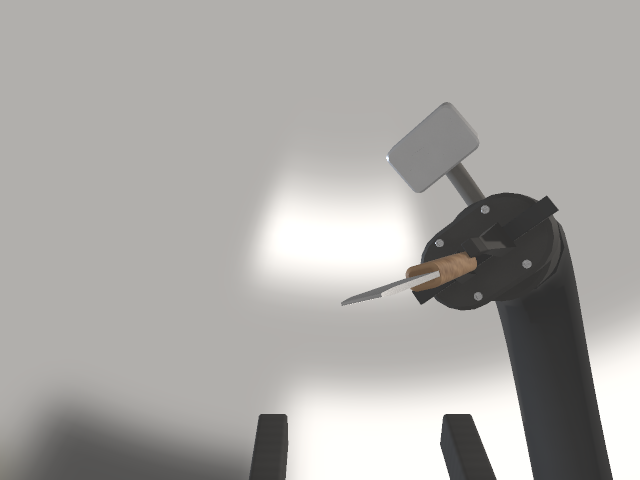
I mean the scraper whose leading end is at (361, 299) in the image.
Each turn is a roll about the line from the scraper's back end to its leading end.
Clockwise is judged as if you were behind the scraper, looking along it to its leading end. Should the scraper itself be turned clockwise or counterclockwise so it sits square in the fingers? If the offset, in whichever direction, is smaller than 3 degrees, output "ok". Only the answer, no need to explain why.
Clockwise
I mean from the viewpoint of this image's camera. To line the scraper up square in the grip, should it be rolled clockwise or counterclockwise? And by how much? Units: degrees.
21 degrees counterclockwise
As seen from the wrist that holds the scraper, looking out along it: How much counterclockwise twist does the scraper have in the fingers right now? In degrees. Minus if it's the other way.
+21
